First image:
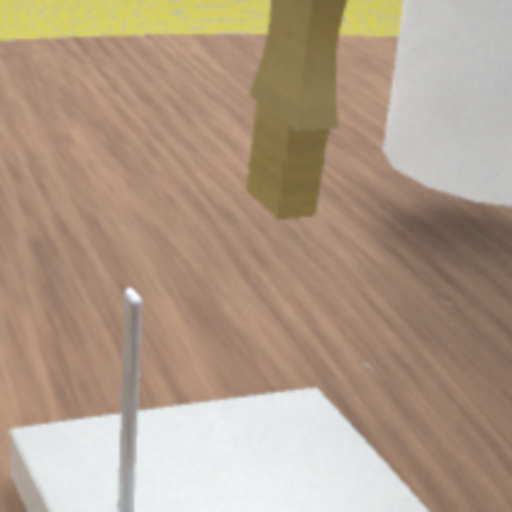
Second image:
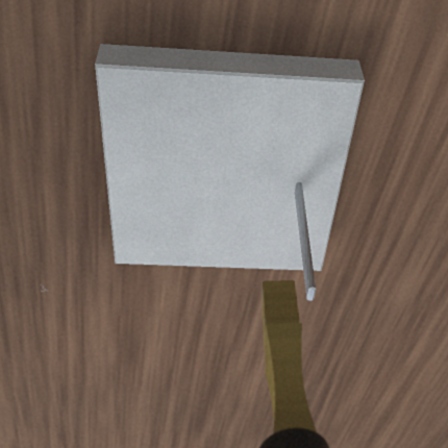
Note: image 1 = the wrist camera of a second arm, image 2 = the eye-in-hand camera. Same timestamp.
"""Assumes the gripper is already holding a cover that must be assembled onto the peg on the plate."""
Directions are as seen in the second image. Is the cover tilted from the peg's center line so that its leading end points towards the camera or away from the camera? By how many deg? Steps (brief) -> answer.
If it were straight, the cover would be seen about 48° from end-on
It's seen about 41° from end-on
Its tail end leans 48 - 41 = 7° towards the camera, so its leading end points away from the camera
Answer: away, 7°

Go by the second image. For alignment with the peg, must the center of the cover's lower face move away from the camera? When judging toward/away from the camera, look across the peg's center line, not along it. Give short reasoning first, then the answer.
The second image: leading end at (277, 298), peg at (311, 295)
The first image: leading end at (280, 203), peg at (133, 294)
Let g be the gap along the axis, d the offset away from the second image's camera, and s the offset to the right in the second image
s ≈ -8.1 mm
In the second image it looks -0.3 mm out along the axis: 0.74 g + 0.67 d + 0.02 s = -0.3
In the first image it looks 21.9 mm across the axis (right is positive): -0.52 d - 0.85 s = 21.9
Solving: g = 26.0 mm, d = -28.9 mm
Answer: yes
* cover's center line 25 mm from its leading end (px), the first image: (300, 49)
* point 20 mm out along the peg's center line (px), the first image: (135, 187)
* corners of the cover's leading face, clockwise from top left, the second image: (262, 280), (294, 279), (292, 315), (261, 315)
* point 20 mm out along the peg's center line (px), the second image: (318, 353)
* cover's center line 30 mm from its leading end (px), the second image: (288, 407)
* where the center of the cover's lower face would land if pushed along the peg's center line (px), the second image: (271, 220)
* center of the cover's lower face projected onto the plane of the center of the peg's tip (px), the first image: (267, 352)

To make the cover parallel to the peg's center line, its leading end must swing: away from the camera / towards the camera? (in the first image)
towards

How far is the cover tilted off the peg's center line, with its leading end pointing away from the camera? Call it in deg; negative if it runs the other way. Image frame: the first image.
6
